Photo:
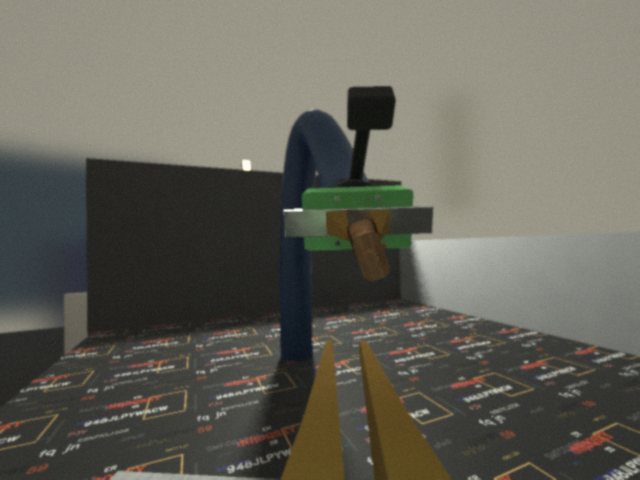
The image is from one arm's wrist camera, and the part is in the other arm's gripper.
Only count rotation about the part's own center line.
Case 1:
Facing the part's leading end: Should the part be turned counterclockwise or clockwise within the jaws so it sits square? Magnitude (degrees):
clockwise, 17°
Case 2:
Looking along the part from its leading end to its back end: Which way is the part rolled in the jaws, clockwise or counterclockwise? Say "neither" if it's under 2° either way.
counterclockwise
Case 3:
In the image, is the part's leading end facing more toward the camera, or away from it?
toward
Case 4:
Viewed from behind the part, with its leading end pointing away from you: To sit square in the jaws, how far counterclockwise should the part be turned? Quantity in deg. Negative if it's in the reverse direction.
17
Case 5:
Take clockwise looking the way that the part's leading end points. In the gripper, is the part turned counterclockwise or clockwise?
clockwise
